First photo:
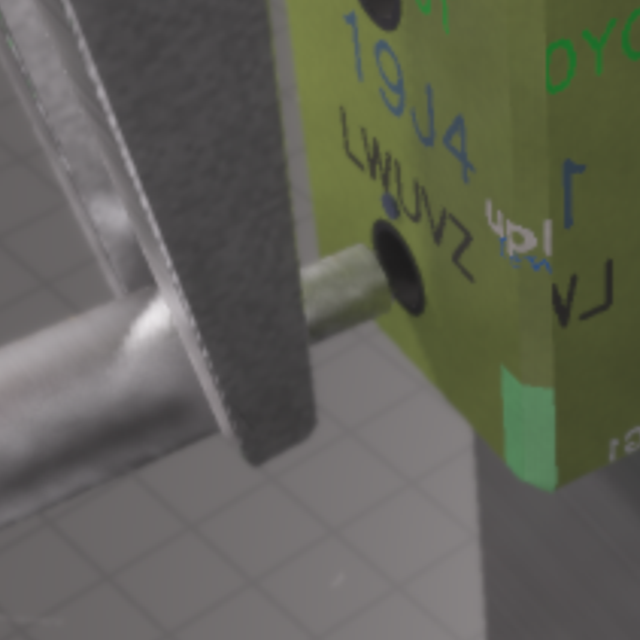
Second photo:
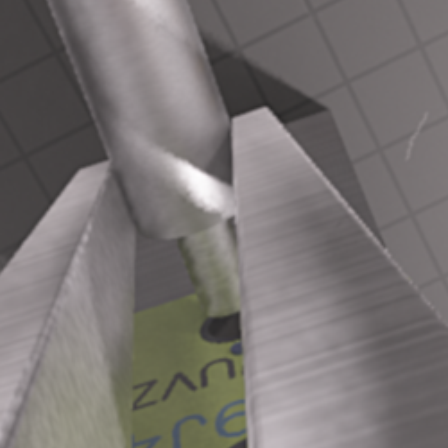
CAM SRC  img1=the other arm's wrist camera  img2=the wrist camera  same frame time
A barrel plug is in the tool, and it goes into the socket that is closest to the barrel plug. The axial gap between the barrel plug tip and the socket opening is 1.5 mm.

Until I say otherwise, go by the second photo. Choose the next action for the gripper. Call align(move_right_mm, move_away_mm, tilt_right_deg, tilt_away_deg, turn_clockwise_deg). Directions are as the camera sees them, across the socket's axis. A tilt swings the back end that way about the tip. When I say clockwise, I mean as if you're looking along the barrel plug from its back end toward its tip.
align(0.1, 0.1, 0, 0, 0)
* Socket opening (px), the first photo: (398, 267)
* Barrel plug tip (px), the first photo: (381, 274)
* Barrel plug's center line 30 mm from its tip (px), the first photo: (20, 430)
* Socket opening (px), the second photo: (237, 321)
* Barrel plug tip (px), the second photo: (232, 308)
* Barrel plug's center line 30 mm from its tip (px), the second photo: (125, 21)
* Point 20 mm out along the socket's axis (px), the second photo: (168, 136)
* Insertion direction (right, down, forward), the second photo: [0.33, 0.87, 0.36]
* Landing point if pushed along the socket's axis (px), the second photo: (237, 321)
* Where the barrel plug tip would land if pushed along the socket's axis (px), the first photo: (399, 267)
